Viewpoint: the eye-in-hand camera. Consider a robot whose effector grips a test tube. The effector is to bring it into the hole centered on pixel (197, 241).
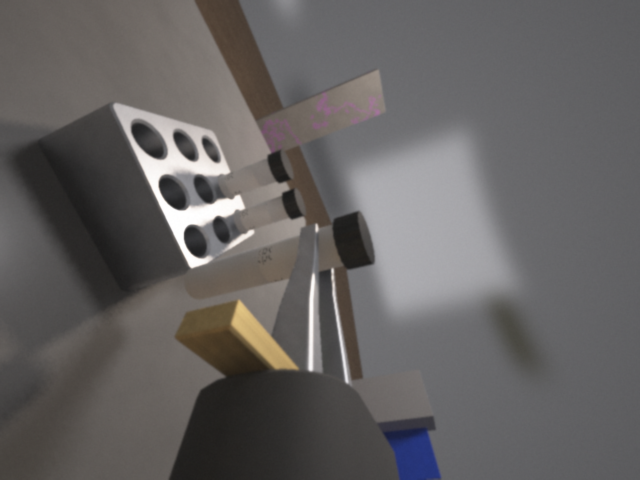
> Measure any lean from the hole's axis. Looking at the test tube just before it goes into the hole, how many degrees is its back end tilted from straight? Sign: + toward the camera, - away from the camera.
+8.2°
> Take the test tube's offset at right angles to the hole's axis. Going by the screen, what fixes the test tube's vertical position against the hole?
Bring it higher
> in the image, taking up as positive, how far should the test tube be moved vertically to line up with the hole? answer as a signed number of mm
+31 mm
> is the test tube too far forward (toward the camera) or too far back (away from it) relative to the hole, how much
too far forward, 17 mm
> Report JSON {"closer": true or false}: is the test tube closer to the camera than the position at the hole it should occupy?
{"closer": true}
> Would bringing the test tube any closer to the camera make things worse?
Yes
